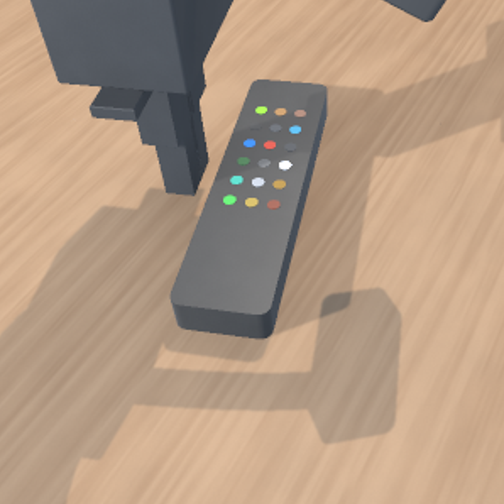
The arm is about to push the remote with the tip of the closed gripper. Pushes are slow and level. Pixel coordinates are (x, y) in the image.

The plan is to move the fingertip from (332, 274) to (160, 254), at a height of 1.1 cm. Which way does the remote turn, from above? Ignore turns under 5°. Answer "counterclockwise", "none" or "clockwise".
clockwise
